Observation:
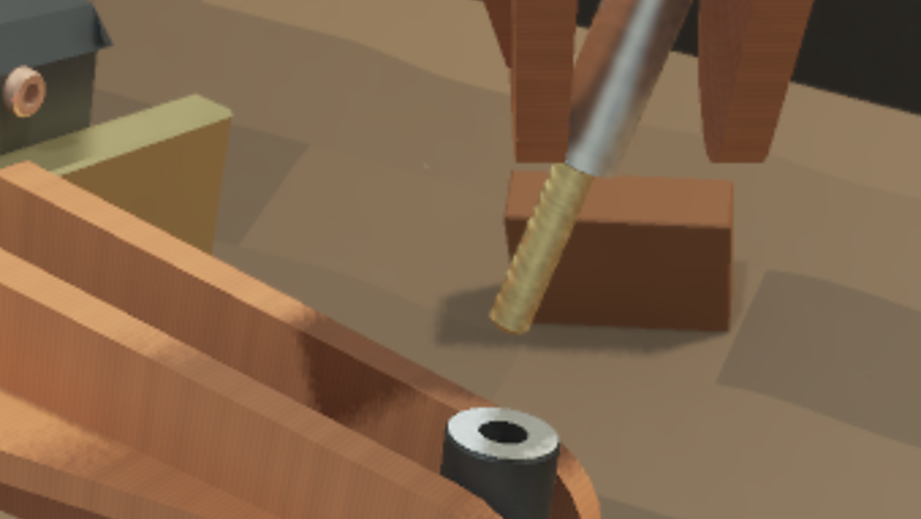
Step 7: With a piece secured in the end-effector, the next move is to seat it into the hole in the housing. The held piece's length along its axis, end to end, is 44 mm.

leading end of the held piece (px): x=506, y=327
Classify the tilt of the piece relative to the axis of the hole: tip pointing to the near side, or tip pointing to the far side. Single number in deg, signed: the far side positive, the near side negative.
-1.3
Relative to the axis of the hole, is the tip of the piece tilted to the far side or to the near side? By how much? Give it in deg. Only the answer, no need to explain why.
1.3° to the near side
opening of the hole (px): x=503, y=432
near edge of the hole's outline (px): x=502, y=444
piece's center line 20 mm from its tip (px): x=587, y=138
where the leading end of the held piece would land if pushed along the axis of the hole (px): x=501, y=367
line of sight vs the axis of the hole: 63.9°
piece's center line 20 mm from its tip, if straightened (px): x=533, y=123
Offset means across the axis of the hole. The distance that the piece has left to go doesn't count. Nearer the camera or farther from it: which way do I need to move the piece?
Nearer the camera.
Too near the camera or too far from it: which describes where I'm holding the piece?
Too far from it.
